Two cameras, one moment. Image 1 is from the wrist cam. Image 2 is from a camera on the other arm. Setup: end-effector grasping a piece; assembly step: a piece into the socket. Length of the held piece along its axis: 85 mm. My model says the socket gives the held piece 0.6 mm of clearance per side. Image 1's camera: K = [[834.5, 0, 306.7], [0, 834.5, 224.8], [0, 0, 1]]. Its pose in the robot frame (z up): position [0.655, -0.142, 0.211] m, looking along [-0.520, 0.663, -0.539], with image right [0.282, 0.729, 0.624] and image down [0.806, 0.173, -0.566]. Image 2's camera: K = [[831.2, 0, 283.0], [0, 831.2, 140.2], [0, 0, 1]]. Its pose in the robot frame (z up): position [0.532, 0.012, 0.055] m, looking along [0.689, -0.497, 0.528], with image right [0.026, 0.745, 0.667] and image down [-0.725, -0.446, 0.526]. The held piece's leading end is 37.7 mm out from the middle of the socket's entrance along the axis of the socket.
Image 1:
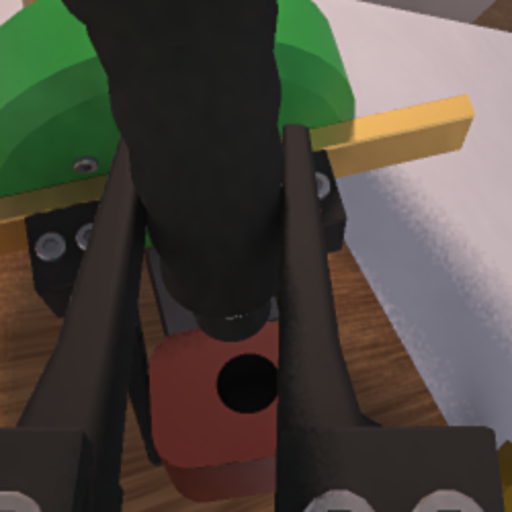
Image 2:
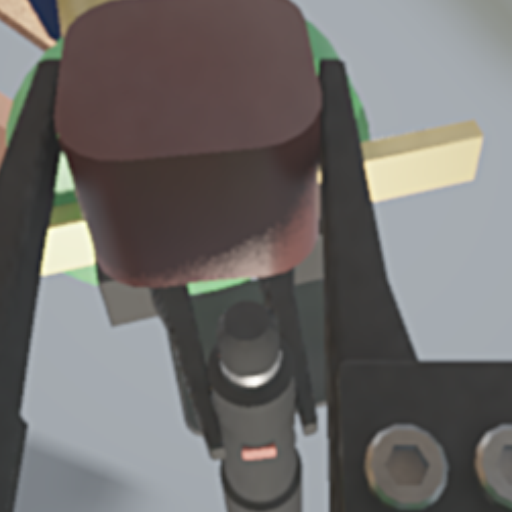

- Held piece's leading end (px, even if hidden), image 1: (233, 316)
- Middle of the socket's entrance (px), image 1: (248, 383)
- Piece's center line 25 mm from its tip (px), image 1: (216, 213)
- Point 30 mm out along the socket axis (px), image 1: (235, 304)
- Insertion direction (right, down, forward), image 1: [0.00, 0.54, 0.84]
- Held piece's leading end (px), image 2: (246, 320)
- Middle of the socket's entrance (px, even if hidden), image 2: (236, 198)
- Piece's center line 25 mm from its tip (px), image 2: (253, 393)
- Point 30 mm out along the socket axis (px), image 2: (248, 326)
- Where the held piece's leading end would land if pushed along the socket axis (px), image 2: (231, 164)
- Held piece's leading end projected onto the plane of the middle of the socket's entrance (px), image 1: (250, 414)
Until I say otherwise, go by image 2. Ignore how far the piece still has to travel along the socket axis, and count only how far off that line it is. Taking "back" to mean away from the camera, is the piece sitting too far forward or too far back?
too far back
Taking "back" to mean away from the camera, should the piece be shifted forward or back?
forward
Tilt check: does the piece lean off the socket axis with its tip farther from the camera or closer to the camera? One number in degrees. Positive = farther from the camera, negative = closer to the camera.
0
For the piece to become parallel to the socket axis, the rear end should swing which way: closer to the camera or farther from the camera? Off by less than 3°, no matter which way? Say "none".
none
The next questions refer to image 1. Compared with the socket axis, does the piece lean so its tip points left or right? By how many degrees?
0°
